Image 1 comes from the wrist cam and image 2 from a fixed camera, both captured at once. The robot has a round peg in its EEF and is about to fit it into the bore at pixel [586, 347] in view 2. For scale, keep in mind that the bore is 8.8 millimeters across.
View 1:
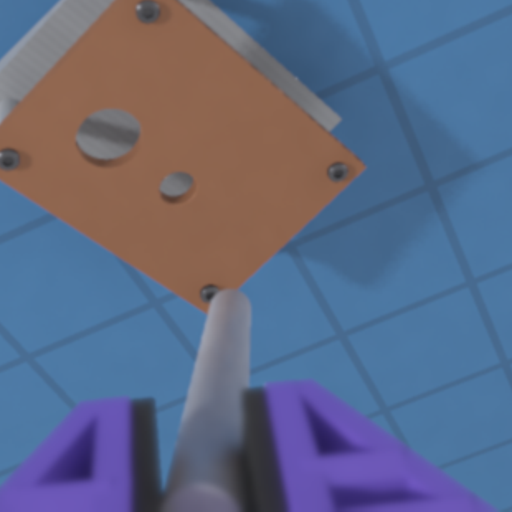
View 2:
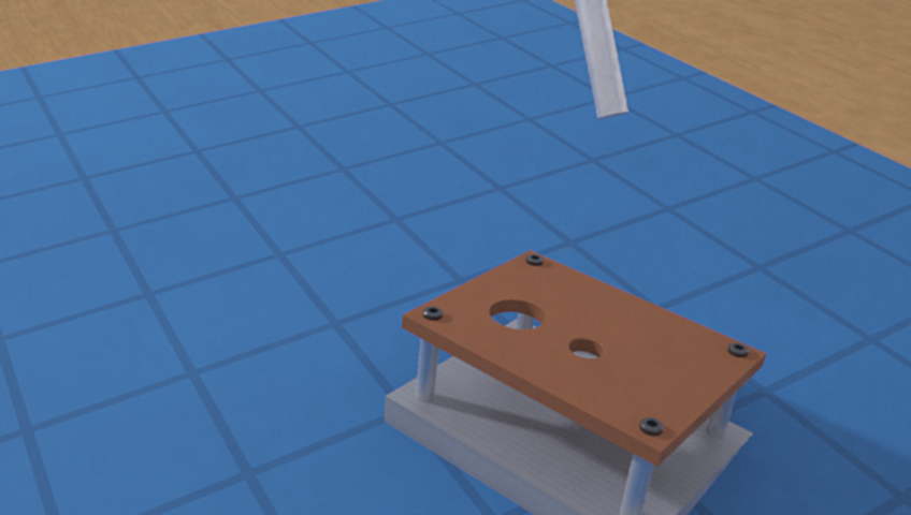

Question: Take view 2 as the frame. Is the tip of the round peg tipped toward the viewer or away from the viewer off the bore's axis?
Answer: Toward
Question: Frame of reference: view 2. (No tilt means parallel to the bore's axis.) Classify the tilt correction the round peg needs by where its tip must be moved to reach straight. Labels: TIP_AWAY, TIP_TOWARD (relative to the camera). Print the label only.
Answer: TIP_AWAY
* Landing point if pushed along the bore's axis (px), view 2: (575, 324)
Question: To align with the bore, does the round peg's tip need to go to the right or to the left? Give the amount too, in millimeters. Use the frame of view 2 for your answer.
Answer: Right, 3.9 mm
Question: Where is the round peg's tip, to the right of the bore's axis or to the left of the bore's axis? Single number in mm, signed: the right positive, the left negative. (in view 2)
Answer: -3.9
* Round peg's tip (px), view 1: (230, 309)
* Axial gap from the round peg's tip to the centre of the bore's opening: 56.9 mm
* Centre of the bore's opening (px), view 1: (178, 188)
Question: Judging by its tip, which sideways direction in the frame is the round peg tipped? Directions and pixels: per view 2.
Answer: Right
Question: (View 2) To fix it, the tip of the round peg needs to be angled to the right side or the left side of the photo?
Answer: It needs to be angled to the left side.
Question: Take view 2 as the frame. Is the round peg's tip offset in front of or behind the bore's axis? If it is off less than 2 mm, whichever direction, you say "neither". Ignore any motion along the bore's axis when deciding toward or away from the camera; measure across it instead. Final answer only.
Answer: Behind
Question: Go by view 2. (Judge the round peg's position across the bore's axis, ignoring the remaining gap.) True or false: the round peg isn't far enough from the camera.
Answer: False
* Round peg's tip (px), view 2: (613, 115)
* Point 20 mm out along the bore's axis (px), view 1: (194, 237)
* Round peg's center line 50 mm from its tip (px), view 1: (216, 411)
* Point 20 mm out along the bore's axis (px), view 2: (600, 277)
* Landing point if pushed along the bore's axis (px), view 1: (174, 148)
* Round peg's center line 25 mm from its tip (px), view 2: (592, 9)
